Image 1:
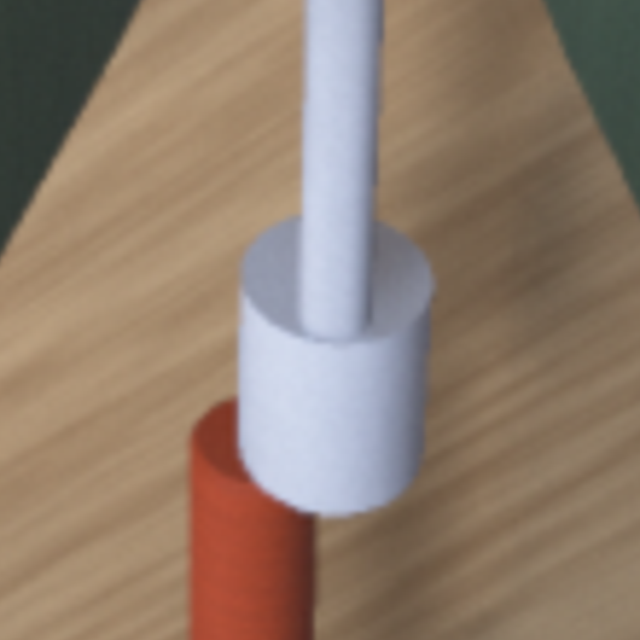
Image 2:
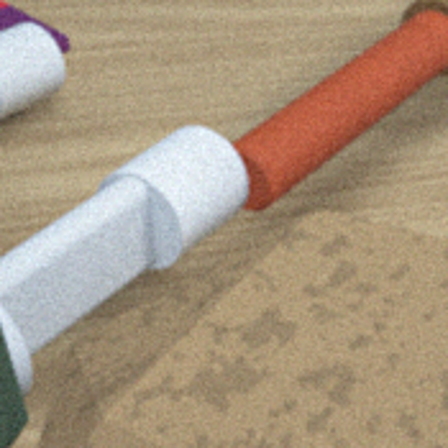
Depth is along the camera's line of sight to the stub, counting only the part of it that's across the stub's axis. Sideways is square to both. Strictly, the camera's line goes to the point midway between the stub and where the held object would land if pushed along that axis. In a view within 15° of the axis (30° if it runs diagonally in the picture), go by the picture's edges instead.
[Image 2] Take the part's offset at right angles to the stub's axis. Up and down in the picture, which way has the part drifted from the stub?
Up
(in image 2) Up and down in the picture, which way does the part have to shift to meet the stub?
Down
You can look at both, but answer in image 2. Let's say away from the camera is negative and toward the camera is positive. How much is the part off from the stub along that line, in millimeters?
-4.8 mm
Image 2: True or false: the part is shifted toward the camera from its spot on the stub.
False
